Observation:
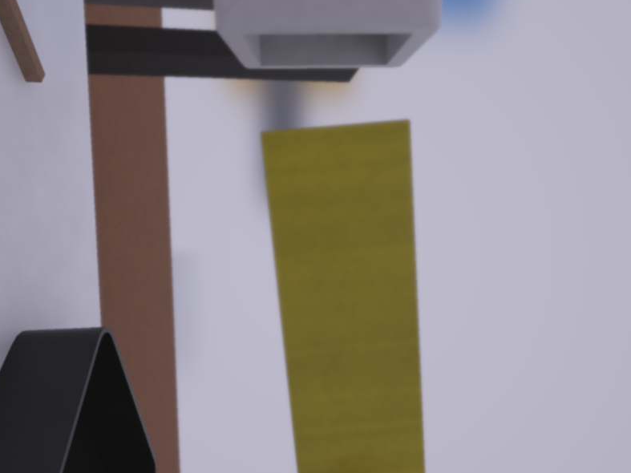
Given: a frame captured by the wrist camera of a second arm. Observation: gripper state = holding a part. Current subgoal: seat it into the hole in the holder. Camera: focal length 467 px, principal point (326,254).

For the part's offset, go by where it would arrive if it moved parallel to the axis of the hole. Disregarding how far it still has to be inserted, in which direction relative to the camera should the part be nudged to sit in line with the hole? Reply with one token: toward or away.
away
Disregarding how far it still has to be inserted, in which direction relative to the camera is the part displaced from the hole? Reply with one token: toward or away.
toward
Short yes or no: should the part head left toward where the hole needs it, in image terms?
Yes
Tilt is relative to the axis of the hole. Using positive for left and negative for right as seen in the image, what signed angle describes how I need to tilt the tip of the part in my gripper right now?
-4°
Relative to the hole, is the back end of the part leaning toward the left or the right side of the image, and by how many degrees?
Toward the right side, 4 degrees
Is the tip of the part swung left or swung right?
It's swung left.
